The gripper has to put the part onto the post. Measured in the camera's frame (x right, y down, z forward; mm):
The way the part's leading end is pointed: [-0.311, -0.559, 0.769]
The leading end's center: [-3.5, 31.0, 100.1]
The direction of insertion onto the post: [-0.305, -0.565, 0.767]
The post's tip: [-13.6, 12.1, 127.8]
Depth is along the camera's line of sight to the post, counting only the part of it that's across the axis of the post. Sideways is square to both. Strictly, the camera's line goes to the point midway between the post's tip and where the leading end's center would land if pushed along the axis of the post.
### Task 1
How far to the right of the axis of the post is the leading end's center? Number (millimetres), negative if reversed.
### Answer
-0.4
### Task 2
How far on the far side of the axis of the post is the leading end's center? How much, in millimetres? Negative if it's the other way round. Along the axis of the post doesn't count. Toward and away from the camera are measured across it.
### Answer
-1.3
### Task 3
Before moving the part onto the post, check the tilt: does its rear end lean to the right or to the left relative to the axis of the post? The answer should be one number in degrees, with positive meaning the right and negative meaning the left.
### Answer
0.4
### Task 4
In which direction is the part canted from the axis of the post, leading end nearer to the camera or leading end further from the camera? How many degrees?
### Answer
Further, 0.3°
